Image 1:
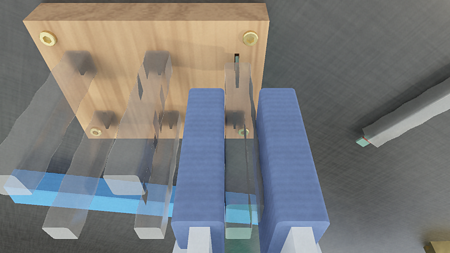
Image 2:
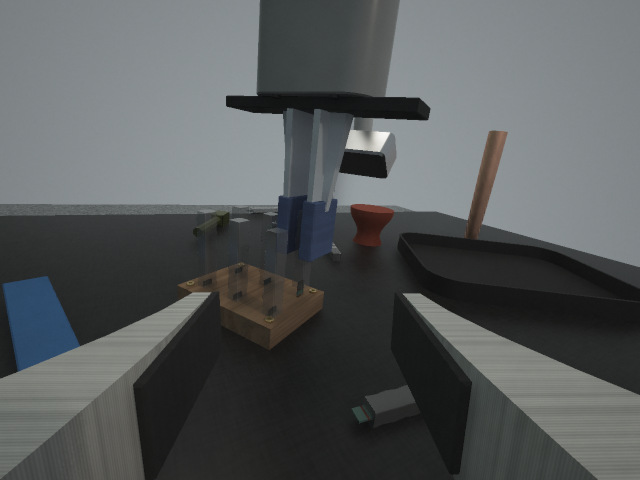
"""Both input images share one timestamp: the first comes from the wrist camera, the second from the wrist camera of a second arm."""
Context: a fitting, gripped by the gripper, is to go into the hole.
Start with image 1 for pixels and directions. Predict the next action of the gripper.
It's lined up and straight, so guide it straight in.
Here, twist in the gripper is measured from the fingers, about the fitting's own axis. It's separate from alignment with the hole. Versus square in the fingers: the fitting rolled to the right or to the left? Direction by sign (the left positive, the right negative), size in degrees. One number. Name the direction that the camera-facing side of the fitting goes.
0.0
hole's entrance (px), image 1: (236, 62)
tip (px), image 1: (236, 63)
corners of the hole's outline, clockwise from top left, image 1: (234, 53), (239, 53), (238, 70), (234, 70)
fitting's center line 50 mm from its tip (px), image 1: (243, 197)
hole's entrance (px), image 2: (299, 295)
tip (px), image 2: (299, 293)
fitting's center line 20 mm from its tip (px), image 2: (302, 264)
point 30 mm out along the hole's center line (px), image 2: (303, 250)
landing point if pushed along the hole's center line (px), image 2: (299, 295)
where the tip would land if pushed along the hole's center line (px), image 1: (236, 62)
